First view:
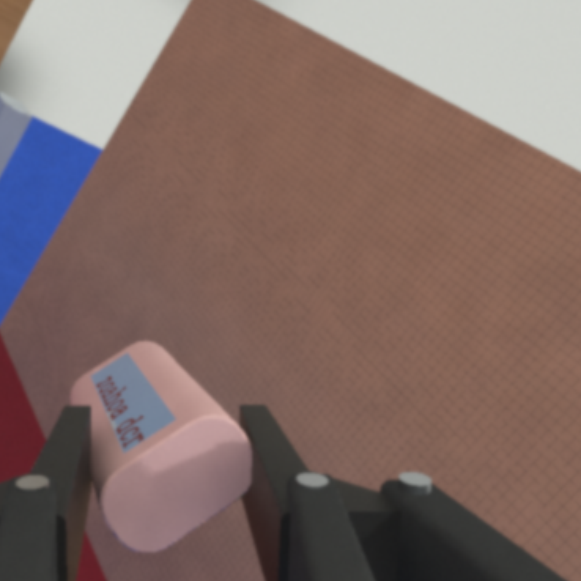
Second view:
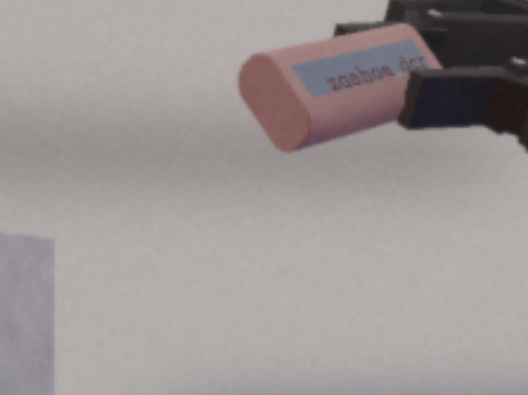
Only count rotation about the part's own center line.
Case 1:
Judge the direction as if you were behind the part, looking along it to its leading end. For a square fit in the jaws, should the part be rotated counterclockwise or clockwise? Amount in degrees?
clockwise, 31°

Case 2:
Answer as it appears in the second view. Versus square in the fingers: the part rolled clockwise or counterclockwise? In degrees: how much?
clockwise, 31°

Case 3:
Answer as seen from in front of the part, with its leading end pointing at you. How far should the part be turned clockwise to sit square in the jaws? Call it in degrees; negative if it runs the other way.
-31

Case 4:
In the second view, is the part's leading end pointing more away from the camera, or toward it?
toward
